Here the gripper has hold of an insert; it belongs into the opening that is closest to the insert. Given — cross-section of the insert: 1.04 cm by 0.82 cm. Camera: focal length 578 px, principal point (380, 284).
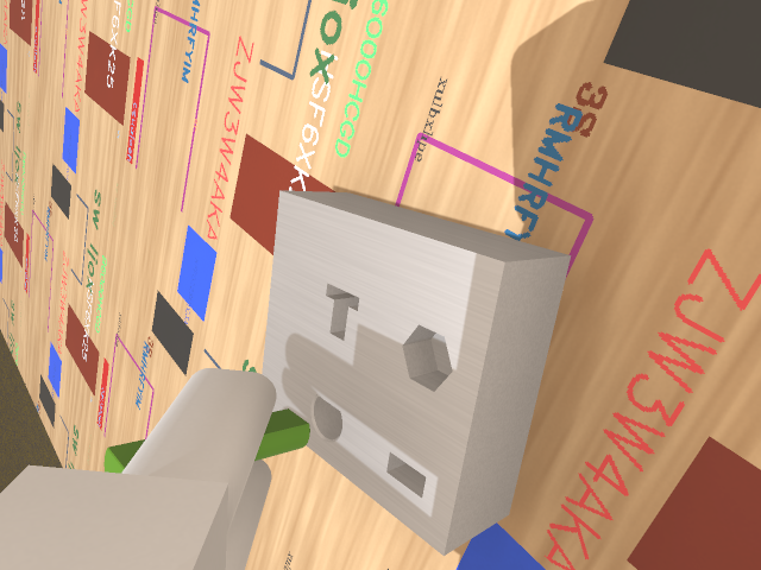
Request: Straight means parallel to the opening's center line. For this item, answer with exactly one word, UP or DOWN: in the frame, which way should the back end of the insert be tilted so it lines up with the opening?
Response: DOWN
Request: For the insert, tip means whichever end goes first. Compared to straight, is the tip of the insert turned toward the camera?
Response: No
